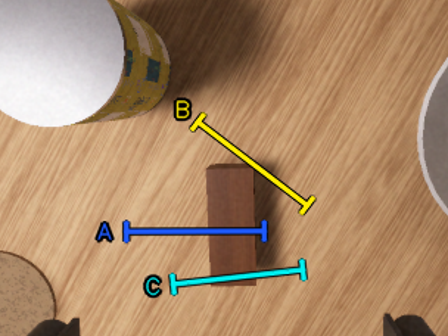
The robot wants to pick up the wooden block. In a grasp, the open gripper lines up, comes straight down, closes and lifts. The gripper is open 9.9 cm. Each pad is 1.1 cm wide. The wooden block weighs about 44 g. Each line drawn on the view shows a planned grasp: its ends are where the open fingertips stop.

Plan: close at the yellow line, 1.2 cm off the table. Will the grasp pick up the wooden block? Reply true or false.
false
